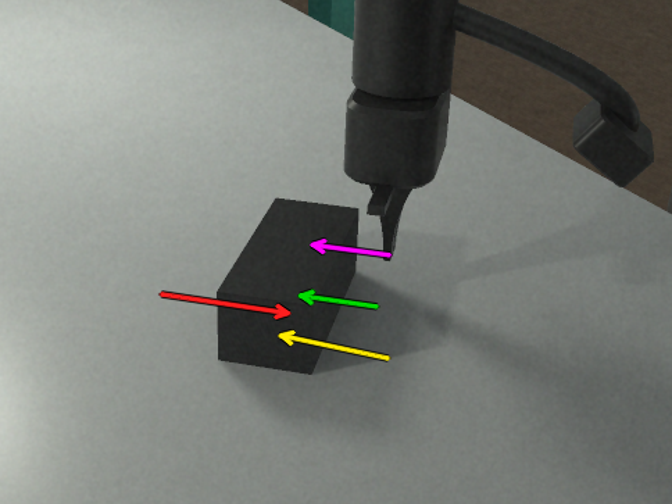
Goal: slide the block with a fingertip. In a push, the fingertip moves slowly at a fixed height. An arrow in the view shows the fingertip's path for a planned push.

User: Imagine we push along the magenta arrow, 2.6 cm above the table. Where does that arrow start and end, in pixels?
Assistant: From (389, 255) to (312, 244)

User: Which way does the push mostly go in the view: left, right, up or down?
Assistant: left

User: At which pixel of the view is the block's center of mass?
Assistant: (292, 280)

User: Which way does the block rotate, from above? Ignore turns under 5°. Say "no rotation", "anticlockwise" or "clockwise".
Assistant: anticlockwise
